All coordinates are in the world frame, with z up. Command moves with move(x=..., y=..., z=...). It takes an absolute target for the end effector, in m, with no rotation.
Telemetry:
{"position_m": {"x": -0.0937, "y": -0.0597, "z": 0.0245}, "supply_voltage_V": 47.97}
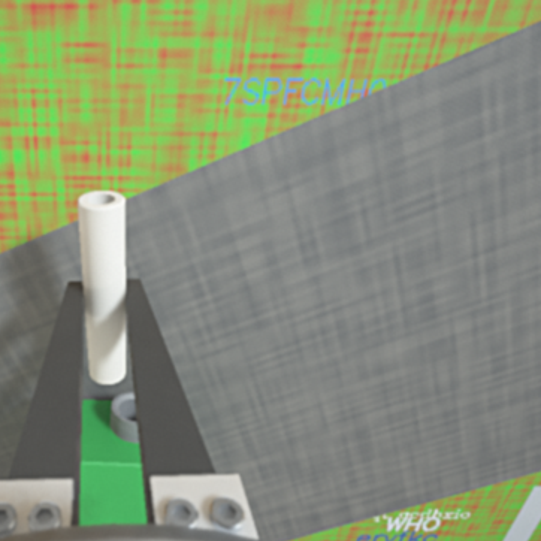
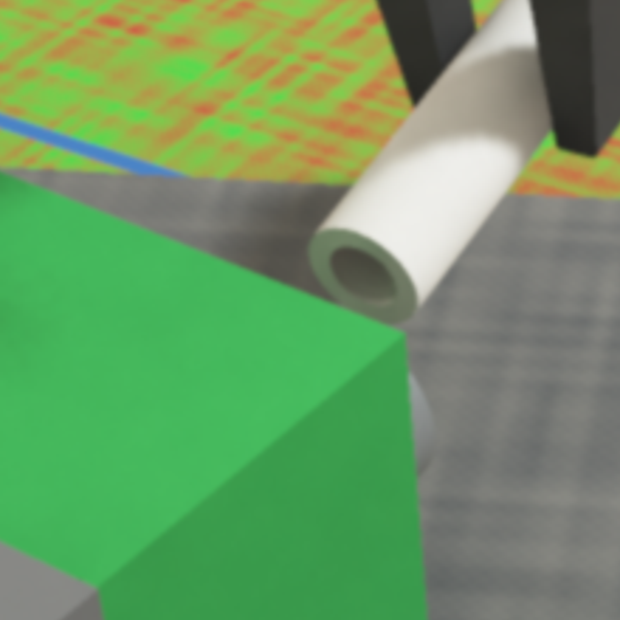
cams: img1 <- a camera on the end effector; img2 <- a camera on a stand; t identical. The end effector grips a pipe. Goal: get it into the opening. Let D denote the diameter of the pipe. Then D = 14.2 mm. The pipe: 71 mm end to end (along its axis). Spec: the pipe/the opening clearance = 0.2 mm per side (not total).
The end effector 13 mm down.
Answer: move(x=-0.0937, y=-0.0597, z=0.0115)
